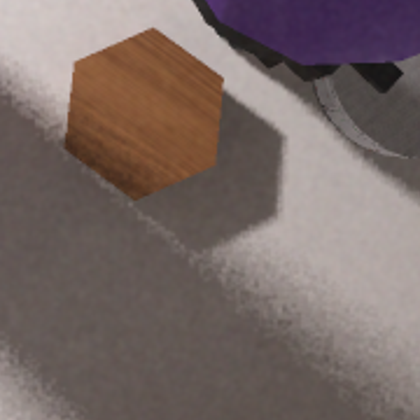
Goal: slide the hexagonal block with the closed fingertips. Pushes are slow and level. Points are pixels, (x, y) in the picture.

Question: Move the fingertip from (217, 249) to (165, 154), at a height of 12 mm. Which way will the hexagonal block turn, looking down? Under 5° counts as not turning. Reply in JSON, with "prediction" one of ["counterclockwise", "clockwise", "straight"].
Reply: {"prediction": "straight"}

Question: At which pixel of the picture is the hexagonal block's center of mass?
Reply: (143, 114)

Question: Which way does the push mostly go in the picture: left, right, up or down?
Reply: up
